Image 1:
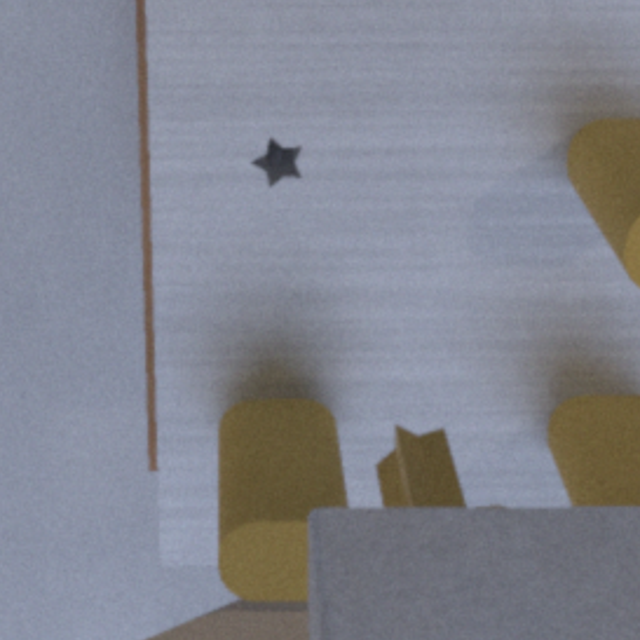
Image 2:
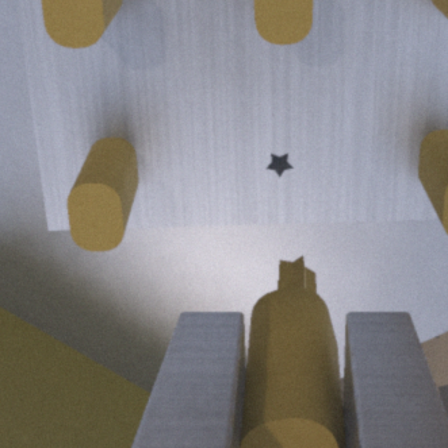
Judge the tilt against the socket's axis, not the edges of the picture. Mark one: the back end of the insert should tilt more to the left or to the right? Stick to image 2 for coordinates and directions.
right
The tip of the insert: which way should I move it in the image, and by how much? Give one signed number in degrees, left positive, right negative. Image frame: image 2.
3.6°
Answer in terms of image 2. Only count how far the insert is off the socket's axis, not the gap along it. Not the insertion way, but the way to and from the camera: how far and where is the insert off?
7.2 mm too close to the camera
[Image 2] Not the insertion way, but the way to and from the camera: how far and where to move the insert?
7.2 mm farther from the camera
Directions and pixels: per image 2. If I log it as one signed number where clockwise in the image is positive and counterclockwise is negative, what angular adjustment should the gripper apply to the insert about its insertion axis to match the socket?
13.2°
